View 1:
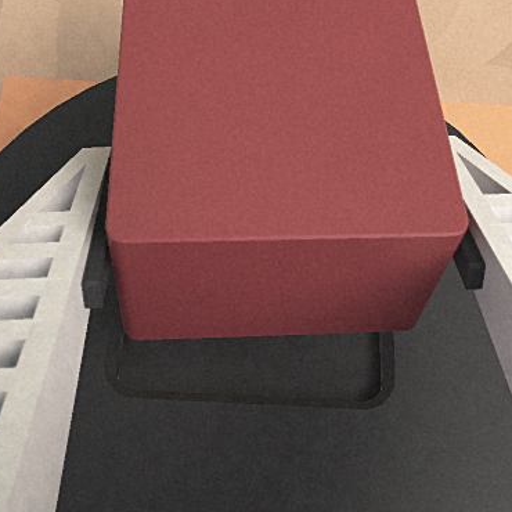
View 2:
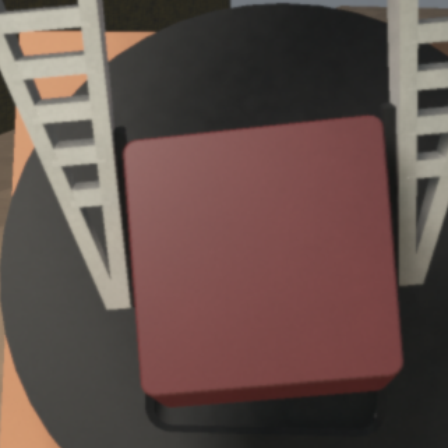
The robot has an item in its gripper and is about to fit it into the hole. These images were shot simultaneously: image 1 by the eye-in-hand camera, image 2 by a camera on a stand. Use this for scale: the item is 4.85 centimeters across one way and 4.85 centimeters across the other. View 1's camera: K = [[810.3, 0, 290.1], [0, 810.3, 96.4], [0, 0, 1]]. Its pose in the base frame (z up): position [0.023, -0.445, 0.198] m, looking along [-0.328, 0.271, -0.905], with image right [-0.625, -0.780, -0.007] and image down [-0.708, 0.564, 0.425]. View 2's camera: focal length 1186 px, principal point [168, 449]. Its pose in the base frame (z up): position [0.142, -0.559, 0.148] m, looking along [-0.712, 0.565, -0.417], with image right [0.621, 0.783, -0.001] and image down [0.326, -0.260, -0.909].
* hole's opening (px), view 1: [257, 263]
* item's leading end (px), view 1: [266, 206]
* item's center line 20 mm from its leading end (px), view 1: [274, 143]
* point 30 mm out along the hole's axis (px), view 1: [259, 198]
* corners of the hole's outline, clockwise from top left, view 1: [148, 148], [379, 161], [385, 400], [111, 385]
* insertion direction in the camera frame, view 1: [-0.05, 0.56, 0.83]
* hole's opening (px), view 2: [267, 315]
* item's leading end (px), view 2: [264, 285]
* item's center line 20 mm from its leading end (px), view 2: [262, 268]
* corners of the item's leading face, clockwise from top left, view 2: [143, 185], [369, 161], [389, 389], [160, 408]
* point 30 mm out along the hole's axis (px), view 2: [270, 284]
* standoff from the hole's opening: 27 mm
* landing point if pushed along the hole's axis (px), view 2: [262, 314]
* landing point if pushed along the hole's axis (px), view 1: [263, 265]

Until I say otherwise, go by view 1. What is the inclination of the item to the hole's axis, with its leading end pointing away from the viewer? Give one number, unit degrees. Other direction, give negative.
-4

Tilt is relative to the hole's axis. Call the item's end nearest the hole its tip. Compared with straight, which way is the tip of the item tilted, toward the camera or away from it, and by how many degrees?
Toward the camera, 4°

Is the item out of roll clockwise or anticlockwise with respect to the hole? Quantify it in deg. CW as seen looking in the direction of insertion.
6 degrees anticlockwise

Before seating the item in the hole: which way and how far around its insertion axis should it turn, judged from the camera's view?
clockwise 6°

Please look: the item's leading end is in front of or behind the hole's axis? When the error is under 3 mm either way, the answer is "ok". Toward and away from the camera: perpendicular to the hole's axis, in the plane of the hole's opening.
ok

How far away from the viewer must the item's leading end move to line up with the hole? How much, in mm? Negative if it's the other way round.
0

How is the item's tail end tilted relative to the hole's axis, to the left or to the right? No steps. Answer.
right

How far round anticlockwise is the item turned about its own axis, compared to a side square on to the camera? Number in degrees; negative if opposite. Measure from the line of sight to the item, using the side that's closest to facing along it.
+10

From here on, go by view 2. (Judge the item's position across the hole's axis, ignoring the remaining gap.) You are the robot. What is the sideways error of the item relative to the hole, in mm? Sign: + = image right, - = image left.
-1 mm

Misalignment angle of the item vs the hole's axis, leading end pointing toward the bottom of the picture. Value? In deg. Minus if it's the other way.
-4

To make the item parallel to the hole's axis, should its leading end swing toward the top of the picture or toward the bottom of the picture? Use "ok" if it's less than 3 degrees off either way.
down
